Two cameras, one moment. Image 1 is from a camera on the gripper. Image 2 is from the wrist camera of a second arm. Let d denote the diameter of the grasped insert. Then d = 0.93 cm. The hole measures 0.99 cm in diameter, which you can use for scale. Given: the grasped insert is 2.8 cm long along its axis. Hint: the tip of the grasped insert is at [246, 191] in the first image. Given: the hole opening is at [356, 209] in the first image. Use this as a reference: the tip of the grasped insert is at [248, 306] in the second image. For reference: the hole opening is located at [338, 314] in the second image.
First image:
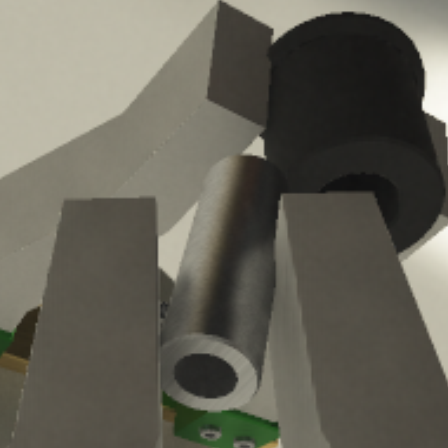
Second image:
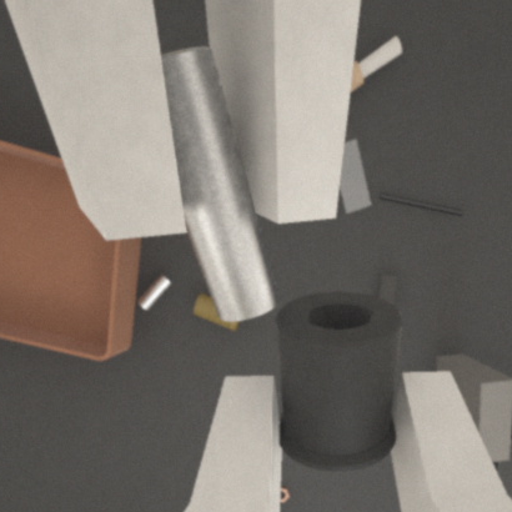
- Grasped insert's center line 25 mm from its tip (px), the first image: [210, 354]
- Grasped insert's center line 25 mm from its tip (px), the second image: [179, 90]
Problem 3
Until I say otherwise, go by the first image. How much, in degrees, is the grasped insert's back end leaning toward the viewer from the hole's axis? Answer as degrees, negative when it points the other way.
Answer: 8
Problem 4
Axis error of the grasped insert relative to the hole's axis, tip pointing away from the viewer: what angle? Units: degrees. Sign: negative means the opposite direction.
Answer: 8
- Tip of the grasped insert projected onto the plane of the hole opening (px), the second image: [250, 322]
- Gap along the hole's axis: 2 mm
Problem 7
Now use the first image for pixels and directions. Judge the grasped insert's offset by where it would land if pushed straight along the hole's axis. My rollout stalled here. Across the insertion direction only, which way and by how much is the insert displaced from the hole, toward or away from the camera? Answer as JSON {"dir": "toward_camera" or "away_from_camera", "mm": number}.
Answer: {"dir": "toward_camera", "mm": 7}
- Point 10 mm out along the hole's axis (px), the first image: [367, 272]
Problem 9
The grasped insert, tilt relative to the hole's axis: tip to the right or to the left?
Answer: Right
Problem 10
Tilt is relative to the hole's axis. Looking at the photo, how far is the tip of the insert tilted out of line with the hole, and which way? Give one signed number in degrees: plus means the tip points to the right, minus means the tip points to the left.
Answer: 8°
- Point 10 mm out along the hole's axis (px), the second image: [340, 245]
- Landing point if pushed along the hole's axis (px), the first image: [245, 177]
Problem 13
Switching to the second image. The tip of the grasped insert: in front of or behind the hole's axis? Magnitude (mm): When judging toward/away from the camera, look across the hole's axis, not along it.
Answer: In front, 2 mm
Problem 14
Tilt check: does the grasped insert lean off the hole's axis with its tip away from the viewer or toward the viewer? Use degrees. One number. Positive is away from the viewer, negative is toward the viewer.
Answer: -1
